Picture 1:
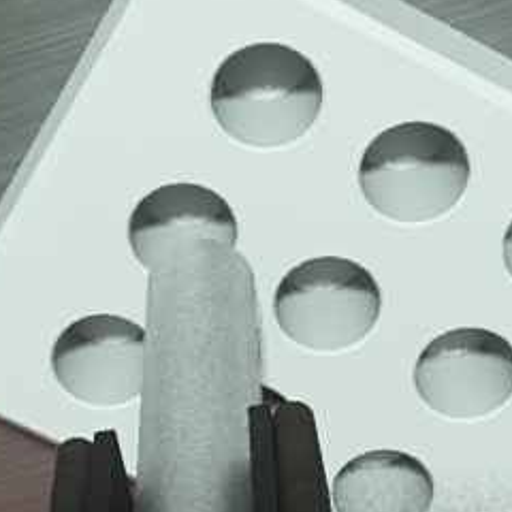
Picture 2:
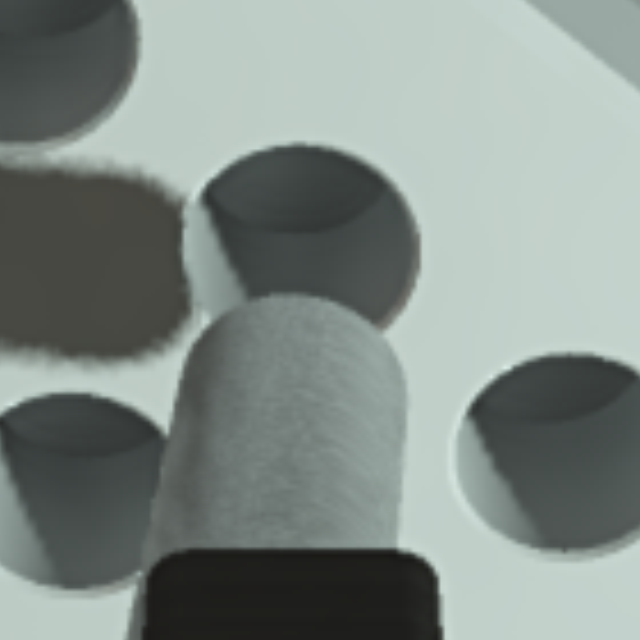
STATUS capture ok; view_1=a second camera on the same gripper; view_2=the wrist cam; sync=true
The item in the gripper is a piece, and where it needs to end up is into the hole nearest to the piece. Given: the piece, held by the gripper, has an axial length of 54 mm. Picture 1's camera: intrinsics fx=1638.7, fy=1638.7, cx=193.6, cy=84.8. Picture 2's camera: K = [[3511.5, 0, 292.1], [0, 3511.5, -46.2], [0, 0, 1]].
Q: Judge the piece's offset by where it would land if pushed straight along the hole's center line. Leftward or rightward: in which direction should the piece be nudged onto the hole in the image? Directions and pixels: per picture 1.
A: Leftward

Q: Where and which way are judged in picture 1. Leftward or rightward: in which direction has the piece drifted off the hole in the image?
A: Rightward

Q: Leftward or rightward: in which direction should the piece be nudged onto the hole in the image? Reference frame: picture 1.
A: Leftward

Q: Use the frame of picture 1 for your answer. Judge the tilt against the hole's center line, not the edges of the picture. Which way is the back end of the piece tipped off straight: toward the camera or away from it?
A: The back end is tipped away from the camera.

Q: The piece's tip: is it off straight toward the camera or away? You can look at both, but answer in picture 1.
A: Toward, by 4.0°.

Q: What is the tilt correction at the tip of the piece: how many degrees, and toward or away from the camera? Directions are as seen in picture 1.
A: 4.0° away from the camera
